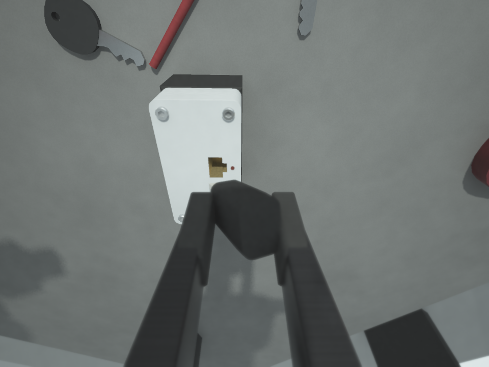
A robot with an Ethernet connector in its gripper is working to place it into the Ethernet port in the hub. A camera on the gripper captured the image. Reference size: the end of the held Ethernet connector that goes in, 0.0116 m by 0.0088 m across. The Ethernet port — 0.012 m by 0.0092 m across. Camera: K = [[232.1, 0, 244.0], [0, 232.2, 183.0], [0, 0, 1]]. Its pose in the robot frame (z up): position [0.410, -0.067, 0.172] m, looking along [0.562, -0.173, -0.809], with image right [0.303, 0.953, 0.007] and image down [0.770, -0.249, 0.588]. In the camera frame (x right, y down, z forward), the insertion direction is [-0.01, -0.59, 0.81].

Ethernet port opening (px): (215, 167)
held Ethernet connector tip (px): (217, 194)
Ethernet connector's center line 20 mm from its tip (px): (232, 206)
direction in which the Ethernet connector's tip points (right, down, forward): [-0.39, -0.17, 0.91]
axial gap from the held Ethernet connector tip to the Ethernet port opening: 17.3 mm
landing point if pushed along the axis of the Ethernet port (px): (220, 173)

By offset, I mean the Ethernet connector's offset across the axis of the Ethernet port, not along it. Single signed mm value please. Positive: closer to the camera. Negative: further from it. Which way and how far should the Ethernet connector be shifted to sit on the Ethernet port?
3.1

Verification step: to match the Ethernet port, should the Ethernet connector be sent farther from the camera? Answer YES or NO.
NO

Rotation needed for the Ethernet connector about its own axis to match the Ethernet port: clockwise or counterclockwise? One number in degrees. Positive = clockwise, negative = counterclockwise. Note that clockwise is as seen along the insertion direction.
1

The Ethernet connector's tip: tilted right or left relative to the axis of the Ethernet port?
left

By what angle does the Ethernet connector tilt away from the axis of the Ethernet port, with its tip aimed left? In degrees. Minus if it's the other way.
17

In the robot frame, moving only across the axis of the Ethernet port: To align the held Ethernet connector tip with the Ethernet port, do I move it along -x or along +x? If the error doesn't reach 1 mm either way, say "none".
-x

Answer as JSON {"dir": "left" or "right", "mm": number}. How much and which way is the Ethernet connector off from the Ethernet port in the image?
{"dir": "right", "mm": 2.7}

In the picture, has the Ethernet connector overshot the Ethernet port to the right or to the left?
It has overshot to the right.

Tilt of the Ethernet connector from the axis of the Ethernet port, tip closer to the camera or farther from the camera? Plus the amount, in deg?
29° farther

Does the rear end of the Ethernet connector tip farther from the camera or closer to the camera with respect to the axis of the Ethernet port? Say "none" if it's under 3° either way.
closer

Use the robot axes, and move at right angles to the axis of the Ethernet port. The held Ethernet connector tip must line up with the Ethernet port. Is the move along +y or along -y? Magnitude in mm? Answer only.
0.8 mm -y

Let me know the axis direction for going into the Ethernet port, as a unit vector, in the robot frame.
[0.00, 0.00, -1.00]

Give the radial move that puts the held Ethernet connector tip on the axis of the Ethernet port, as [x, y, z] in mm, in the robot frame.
[-4.0, -0.8, 0.0]

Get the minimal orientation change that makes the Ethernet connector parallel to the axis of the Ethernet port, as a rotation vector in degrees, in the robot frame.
[29, 16, 0]
